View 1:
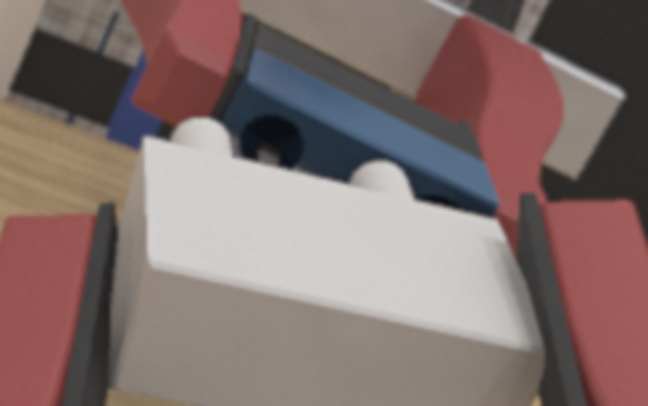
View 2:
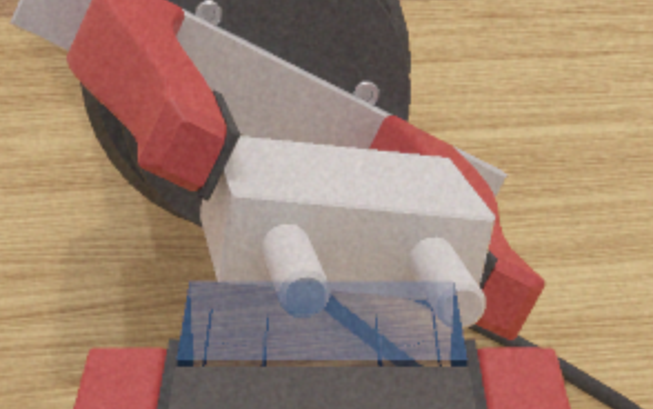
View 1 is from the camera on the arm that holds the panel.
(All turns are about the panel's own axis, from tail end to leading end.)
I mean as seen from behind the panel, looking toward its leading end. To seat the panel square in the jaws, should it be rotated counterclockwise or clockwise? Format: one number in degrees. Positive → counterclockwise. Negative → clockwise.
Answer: 19
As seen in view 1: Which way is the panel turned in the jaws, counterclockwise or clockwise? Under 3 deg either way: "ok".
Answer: Clockwise
